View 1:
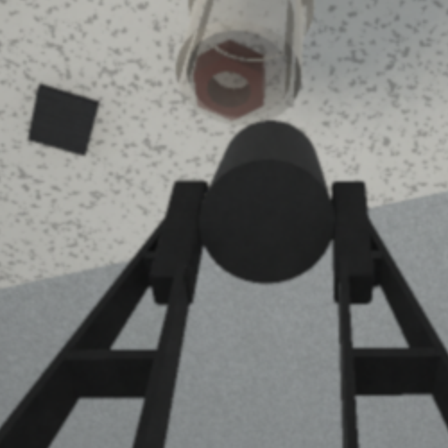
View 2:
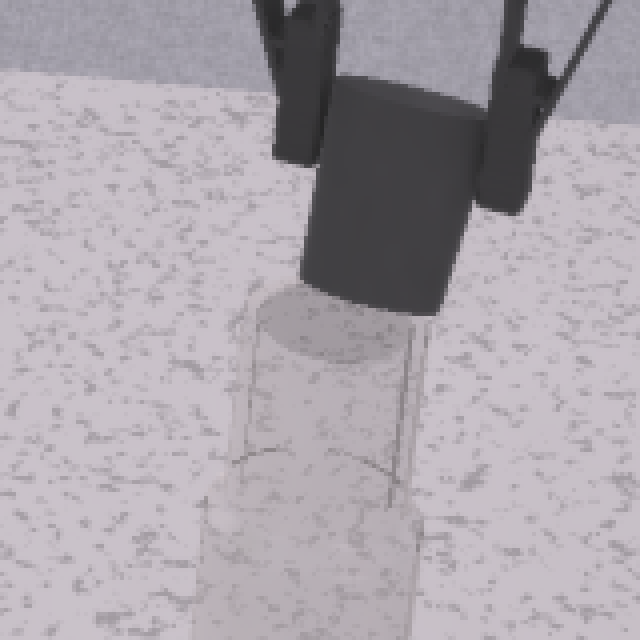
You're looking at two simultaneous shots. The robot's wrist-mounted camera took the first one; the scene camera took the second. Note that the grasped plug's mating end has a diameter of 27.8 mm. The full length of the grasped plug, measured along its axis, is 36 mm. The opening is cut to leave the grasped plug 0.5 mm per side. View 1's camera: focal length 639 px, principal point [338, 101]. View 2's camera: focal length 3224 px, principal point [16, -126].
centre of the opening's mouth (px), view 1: [239, 75]

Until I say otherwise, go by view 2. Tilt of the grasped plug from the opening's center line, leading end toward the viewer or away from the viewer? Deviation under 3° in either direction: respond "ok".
toward
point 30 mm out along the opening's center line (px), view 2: [352, 178]
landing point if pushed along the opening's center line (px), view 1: [274, 125]
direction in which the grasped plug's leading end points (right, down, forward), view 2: [-0.22, 0.97, 0.08]
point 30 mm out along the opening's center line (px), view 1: [226, 143]
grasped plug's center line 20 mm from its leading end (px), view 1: [269, 194]

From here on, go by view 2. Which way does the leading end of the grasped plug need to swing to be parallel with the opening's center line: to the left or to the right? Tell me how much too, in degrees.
right, 6.7°

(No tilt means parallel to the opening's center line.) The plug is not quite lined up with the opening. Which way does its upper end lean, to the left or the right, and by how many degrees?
To the right, 6.7°
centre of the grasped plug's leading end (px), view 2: [369, 293]
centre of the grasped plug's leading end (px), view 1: [270, 165]
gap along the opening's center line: 18 mm
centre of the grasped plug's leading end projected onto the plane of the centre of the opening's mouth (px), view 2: [358, 379]
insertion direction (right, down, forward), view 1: [-0.03, -0.57, 0.82]

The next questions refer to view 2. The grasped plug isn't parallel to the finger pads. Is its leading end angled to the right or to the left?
left
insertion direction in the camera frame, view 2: [-0.06, 0.92, 0.39]
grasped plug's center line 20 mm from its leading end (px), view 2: [395, 184]

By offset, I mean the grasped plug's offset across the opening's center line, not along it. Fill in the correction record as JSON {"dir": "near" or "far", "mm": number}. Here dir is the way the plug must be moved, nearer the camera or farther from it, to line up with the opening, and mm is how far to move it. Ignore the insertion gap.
{"dir": "far", "mm": 19}

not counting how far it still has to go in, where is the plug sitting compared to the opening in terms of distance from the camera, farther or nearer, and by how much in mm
nearer, 19 mm
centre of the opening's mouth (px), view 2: [335, 322]
